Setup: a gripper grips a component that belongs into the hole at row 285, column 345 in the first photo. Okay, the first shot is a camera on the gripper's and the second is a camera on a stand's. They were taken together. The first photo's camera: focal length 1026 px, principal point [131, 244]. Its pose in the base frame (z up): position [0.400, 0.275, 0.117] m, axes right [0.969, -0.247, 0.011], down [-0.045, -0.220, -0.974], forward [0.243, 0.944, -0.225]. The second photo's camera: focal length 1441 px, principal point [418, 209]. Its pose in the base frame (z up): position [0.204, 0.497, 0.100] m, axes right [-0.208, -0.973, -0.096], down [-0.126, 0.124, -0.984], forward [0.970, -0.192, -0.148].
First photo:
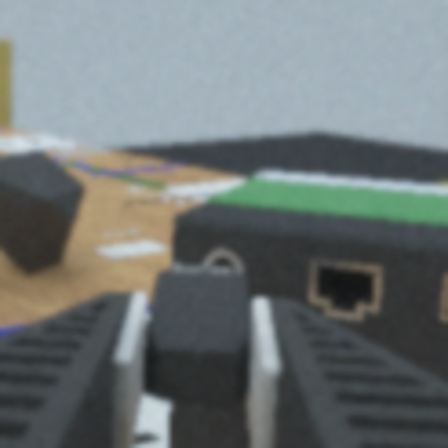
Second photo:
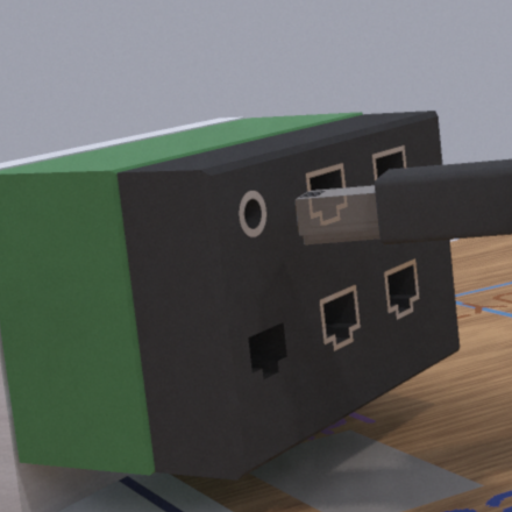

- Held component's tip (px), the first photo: [200, 281]
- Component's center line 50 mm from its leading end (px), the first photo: [197, 362]
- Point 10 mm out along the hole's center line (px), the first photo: [331, 297]
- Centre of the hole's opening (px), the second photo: [326, 190]
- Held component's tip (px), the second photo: [302, 213]
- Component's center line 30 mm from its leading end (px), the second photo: [465, 199]
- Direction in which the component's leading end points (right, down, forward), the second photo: [-0.99, 0.08, 0.13]
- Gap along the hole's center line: 11 mm
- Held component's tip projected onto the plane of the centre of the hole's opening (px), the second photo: [251, 213]
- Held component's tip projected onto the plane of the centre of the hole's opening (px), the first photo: [221, 269]
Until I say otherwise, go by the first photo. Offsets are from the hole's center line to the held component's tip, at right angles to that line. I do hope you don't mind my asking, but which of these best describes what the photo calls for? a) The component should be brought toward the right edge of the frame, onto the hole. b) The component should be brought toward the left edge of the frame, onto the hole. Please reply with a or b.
a
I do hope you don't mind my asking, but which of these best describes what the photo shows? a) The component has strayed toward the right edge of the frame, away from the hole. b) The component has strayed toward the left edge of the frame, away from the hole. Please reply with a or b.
b
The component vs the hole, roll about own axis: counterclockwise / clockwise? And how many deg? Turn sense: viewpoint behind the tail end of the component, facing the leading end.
Clockwise, 1°
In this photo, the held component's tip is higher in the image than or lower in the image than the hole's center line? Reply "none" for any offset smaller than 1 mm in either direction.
none
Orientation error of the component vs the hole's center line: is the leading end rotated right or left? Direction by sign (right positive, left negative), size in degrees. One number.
-22
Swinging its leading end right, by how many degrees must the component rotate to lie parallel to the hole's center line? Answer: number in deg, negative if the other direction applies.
22
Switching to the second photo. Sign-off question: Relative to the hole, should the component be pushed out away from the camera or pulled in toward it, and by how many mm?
Out away from the camera, 26 mm
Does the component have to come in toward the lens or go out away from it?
out
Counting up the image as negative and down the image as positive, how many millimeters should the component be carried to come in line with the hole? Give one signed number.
-4 mm
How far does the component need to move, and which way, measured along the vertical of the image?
4 mm toward the top
